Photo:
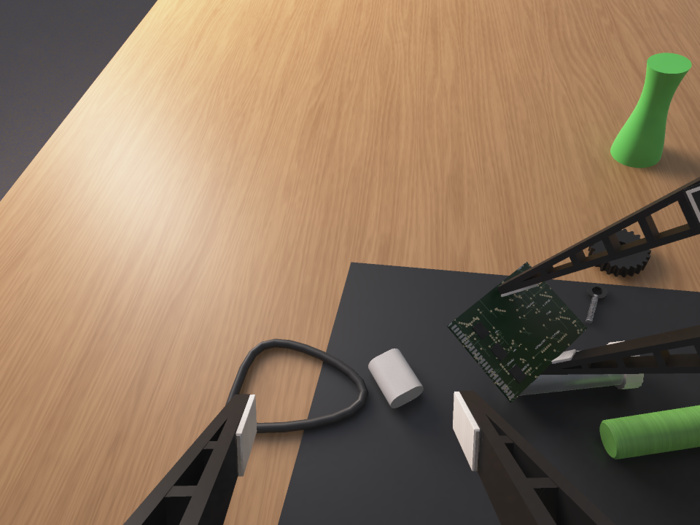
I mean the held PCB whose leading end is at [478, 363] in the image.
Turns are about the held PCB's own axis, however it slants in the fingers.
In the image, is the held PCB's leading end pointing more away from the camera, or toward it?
Toward

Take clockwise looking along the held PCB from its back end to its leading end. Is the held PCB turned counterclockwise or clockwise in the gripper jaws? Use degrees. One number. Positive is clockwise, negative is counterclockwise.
17.3

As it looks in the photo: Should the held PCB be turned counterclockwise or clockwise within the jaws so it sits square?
Clockwise

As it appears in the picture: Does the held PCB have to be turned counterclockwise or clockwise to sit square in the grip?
Clockwise

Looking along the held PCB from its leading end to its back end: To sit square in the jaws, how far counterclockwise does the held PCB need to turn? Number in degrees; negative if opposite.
-17.3
